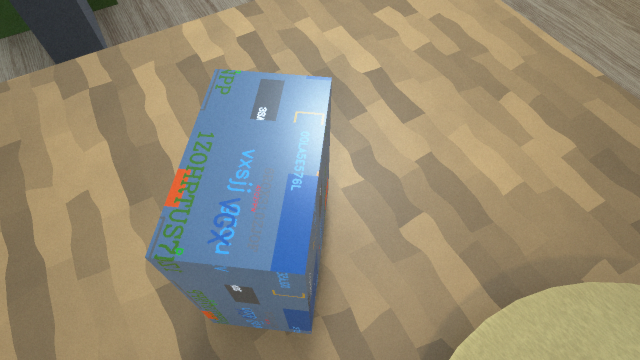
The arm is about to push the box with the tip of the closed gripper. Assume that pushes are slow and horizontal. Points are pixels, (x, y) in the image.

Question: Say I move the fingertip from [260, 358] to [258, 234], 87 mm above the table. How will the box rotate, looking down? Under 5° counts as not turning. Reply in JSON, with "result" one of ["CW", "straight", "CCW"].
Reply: {"result": "straight"}
